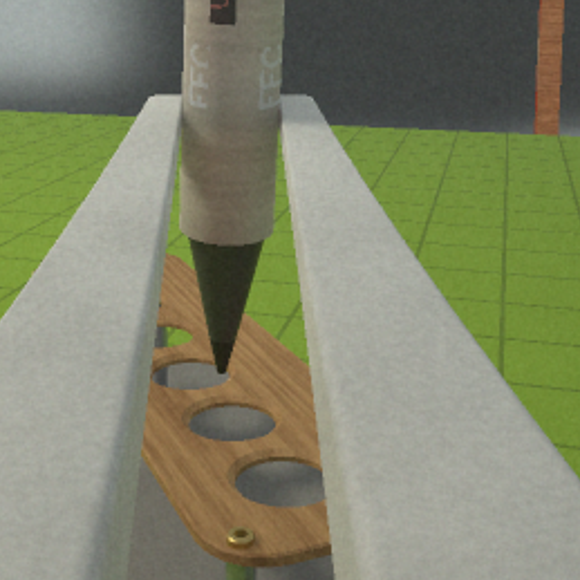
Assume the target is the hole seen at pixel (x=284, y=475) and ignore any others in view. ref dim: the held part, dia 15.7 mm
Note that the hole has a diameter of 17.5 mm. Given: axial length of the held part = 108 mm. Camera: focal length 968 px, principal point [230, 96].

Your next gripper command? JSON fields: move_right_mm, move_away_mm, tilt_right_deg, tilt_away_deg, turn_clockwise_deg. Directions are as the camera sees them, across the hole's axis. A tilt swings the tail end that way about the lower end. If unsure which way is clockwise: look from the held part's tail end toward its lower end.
{"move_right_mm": 11.0, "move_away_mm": 0.1, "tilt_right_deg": -2, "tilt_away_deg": 6, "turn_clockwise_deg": 0}
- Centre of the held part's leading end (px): [221, 371]
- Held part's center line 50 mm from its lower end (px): [231, 89]
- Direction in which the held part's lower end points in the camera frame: [-0.03, 0.97, 0.23]
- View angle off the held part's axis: 60.9°
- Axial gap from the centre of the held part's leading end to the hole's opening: 0.019 m
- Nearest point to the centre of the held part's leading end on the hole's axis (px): [285, 372]
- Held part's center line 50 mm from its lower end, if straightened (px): [220, 84]
